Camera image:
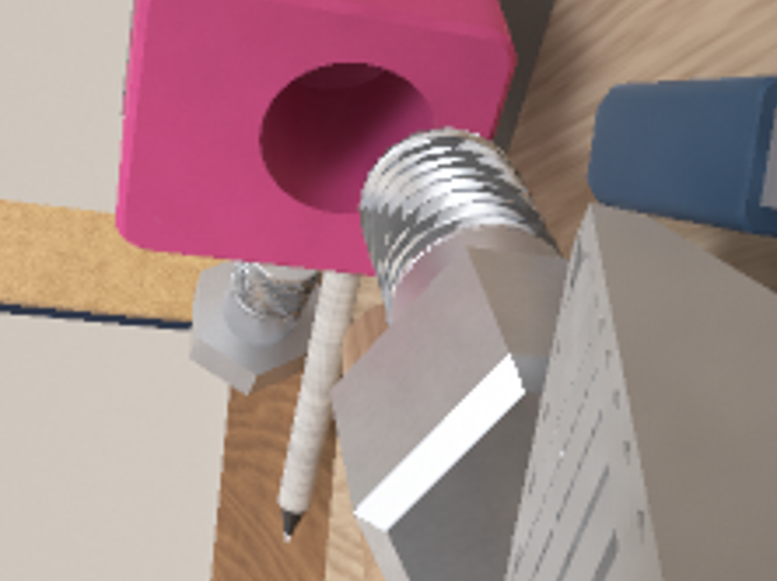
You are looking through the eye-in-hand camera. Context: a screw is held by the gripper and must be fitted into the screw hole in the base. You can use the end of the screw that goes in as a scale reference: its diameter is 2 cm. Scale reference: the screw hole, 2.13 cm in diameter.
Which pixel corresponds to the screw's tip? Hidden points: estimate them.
(440, 202)
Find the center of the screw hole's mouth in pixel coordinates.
(349, 141)
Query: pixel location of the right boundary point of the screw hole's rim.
(436, 126)
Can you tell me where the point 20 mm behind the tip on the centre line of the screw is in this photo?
(473, 283)
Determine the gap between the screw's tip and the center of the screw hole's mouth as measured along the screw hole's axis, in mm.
9
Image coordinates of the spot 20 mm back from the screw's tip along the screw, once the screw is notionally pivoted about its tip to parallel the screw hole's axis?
(464, 307)
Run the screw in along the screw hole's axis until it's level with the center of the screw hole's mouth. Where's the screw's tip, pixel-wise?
(431, 162)
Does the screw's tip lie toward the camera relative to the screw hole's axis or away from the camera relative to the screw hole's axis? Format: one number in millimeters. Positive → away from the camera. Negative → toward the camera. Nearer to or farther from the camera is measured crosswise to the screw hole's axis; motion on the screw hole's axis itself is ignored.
5
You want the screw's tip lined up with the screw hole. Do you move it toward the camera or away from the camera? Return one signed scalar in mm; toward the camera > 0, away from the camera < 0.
5
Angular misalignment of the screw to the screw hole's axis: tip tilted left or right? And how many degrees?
3.8 degrees left
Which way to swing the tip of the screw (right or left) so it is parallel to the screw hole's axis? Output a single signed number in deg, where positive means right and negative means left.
3.8
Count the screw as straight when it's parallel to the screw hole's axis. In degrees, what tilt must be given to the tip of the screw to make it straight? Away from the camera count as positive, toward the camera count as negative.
-8.4°
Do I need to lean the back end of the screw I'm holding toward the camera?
No.
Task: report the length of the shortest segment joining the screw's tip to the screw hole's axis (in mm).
11
